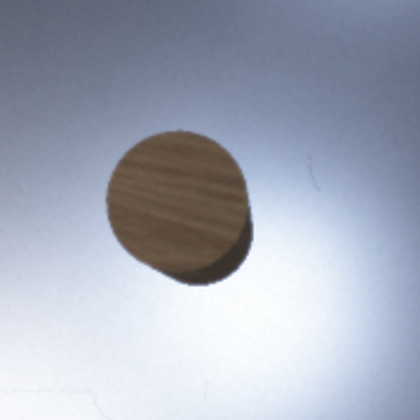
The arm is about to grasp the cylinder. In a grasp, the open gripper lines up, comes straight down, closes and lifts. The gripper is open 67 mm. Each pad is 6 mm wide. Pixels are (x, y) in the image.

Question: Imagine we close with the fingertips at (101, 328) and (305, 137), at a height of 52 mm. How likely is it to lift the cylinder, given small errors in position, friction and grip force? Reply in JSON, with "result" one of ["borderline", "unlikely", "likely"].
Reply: {"result": "borderline"}
